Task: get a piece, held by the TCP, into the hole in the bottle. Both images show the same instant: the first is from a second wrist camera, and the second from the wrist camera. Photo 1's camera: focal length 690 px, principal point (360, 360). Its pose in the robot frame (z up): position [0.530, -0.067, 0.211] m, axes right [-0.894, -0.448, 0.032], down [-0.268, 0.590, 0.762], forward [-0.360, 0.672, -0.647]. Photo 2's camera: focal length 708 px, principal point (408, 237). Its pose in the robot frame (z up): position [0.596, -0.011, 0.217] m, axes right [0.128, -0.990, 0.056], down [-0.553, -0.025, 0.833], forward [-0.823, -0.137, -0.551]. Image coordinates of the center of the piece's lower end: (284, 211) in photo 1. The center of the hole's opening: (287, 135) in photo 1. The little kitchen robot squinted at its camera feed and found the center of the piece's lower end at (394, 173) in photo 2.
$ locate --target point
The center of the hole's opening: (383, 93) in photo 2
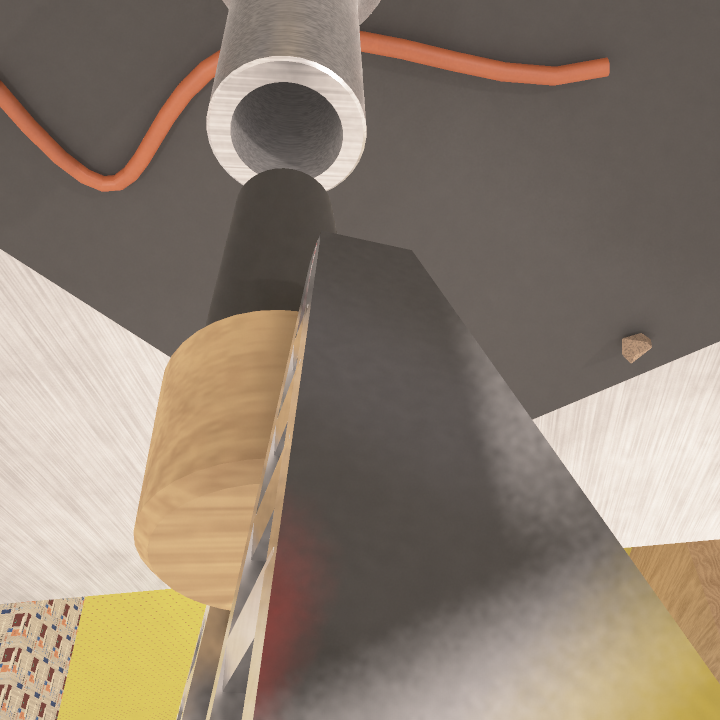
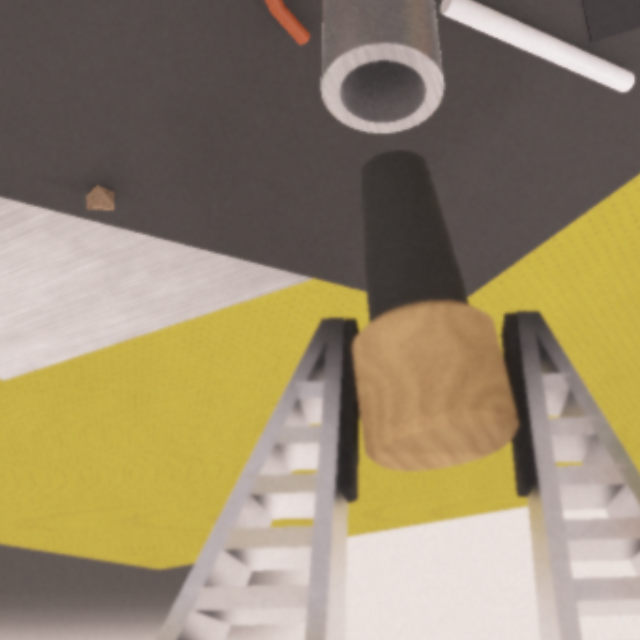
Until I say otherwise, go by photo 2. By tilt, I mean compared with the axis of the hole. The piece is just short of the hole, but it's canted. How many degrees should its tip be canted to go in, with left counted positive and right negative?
-6°
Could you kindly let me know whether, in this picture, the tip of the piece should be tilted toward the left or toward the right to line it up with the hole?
The tip should be tilted toward the right.
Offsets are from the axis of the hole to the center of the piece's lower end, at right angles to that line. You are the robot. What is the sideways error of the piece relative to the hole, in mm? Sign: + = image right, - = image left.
+1 mm
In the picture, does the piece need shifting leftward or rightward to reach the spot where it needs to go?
It needs shifting leftward.
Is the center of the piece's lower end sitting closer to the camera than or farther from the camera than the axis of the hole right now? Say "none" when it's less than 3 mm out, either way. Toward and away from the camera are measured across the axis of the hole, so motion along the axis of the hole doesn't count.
none
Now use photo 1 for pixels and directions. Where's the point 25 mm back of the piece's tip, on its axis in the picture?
(280, 379)
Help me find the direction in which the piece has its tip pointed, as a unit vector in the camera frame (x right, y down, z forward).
[-0.07, -0.70, 0.71]
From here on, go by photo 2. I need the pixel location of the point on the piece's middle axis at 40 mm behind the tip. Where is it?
(442, 440)
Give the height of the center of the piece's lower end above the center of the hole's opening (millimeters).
16 mm
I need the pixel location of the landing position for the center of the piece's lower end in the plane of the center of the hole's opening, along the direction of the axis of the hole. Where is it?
(389, 93)
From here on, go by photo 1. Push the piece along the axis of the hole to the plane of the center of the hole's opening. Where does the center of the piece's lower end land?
(289, 128)
